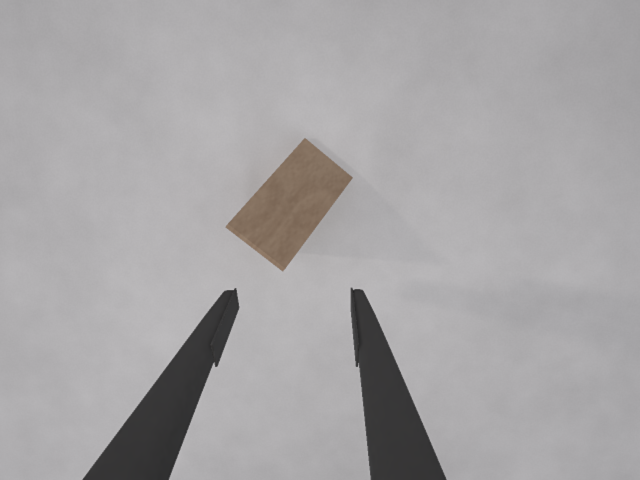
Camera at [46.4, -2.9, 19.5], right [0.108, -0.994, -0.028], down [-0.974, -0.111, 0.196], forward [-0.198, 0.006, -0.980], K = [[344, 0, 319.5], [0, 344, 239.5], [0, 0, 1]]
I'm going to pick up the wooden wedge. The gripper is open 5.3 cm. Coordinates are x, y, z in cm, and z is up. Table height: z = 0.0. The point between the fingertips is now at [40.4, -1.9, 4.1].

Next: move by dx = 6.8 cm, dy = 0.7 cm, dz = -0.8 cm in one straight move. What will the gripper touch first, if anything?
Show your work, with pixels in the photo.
Path of the gripper's tip: [294, 297] to [293, 149]
Height above the table: 4.1 cm to 3.3 cm
After 2.5 cm, a finger hits the wooden wedge at [235, 235].
Answer: The wooden wedge

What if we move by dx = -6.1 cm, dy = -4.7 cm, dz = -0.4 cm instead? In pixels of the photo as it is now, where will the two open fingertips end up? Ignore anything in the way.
[323, 416] and [427, 416]

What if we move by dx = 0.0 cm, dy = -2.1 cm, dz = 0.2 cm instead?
[282, 304] and [396, 303]

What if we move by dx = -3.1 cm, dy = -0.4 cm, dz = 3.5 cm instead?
[221, 405] and [357, 406]

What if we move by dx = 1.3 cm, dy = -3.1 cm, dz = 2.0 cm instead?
[302, 294] and [433, 293]
